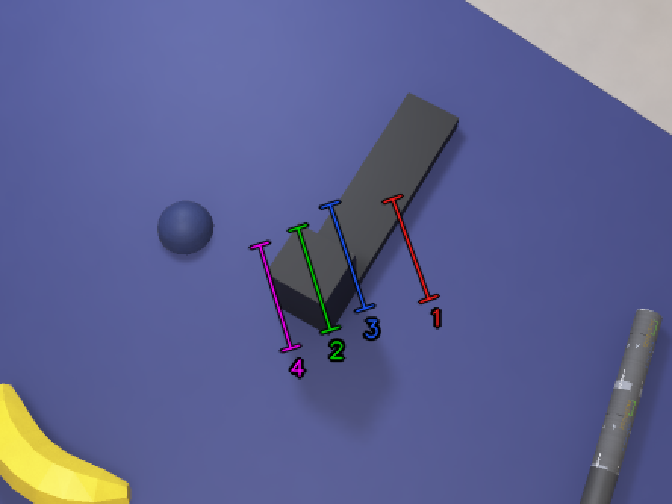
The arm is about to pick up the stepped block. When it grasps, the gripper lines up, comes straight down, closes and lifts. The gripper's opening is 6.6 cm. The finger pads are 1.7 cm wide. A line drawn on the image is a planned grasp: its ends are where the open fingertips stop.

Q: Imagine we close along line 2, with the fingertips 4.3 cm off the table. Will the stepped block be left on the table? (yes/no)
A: no
